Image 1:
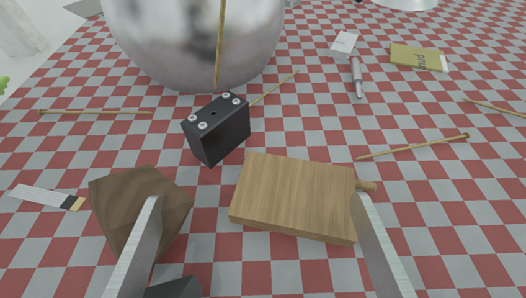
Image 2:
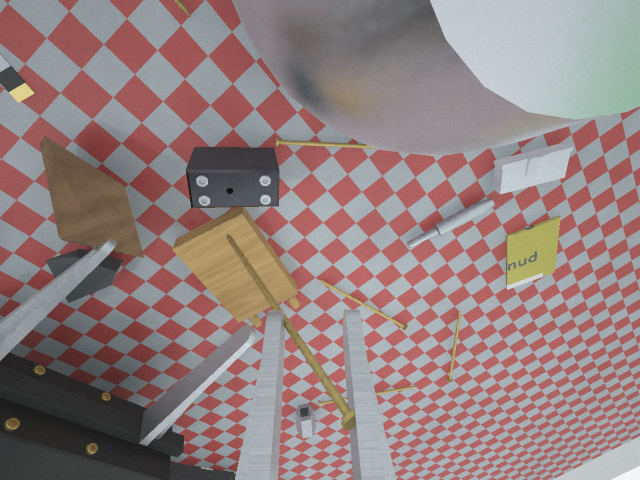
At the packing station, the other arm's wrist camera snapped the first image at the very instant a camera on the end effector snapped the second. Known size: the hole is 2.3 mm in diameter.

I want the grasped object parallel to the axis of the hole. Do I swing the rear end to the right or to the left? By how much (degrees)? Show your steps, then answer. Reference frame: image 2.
Leading end at (226, 234)
50 mm back along its center line: (289, 327)
If it were straight, that would be at (217, 346)
The difference has a component of 70.9 px to the right
At about 4.3 px/mm, that's 70.9 / 4.3 = 16.5 mm
Its rear end leans asin(16.5 / 50) = 19° that way, so its leading end points to the left
=> Left, 19 degrees
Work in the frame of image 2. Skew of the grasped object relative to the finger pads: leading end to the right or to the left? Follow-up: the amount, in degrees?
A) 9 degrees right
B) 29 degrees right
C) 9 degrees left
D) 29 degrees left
D
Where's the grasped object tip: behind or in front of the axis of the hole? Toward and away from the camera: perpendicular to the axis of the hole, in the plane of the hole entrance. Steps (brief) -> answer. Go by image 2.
Image 2: leading end at (226, 234), hole at (229, 191)
Image 1: leading end at (215, 89), hole at (213, 113)
Let g be the gap along the axis, d the offset away from image 2's camera, and s the offset to the right in image 2
s ≈ 0.1 mm
In image 2 it looks 14.8 mm out along the axis: 0.41 g + 0.91 d = 14.8
In image 1 it looks 9.5 mm out along the axis: 0.74 g - 0.61 d + 0.28 s = 9.5
Solving: g = 19.1 mm, d = 7.7 mm
=> Behind
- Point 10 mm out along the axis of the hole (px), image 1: (209, 97)
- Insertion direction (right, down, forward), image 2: [-0.18, -0.52, 0.83]
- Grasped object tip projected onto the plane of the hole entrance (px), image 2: (228, 209)
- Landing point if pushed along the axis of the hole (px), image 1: (222, 121)
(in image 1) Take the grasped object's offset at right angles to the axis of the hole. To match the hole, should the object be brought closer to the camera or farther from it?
Farther
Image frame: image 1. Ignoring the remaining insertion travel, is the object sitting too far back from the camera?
No.
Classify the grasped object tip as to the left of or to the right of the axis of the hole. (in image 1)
Right
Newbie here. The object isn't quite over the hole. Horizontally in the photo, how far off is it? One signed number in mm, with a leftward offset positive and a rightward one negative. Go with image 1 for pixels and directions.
-3.4 mm
